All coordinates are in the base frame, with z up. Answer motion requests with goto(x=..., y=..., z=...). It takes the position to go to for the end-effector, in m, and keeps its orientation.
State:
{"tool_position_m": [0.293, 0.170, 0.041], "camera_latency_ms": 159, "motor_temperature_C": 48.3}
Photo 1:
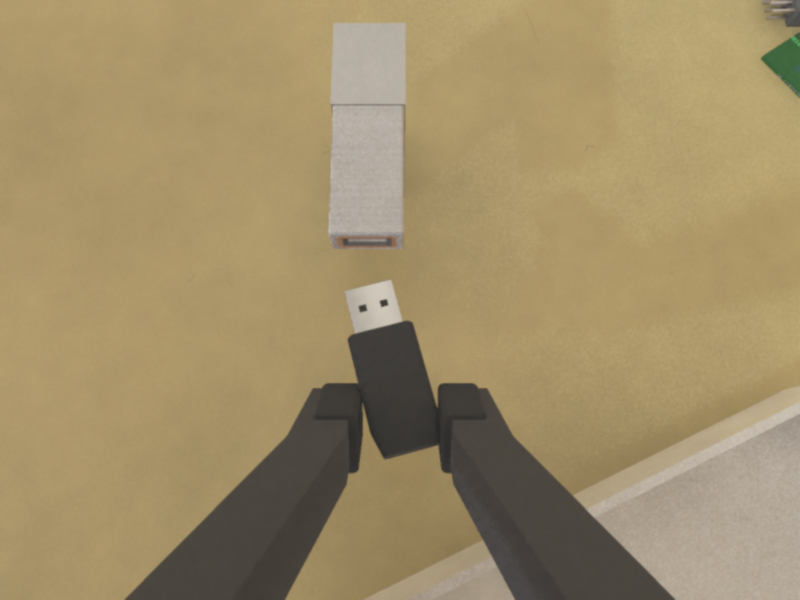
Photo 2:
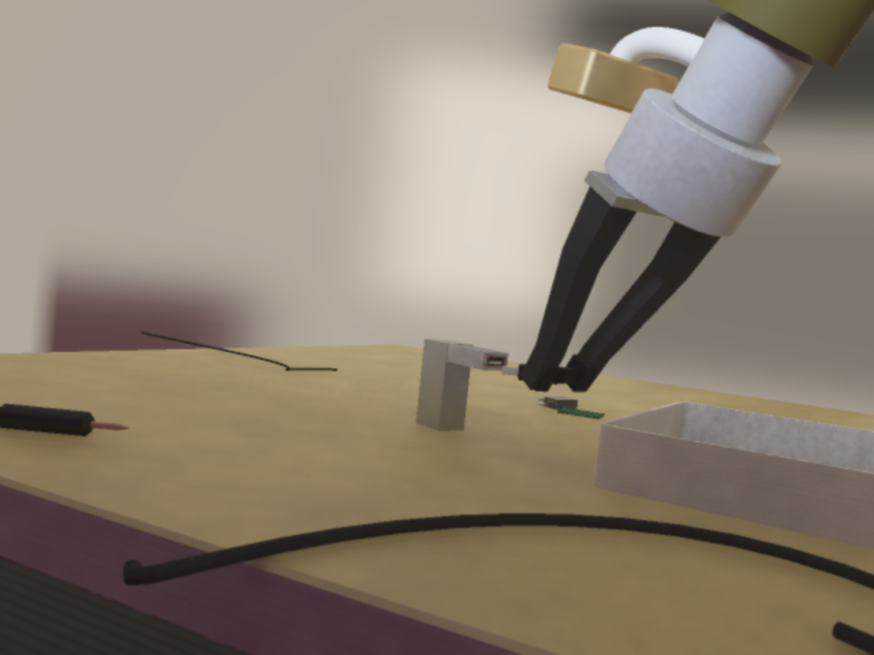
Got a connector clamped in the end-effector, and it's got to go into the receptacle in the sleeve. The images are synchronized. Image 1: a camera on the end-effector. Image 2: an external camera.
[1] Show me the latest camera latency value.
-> 159 ms
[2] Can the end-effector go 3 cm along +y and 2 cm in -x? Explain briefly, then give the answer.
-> Now at [0.293, 0.170, 0.041]
Move by [-0.020, 0.030, 0.000]
x: 0.293 - 0.020 = 0.273
y: 0.170 + 0.030 = 0.200
z: 0.041 + 0.000 = 0.041
Answer: goto(x=0.273, y=0.200, z=0.041)
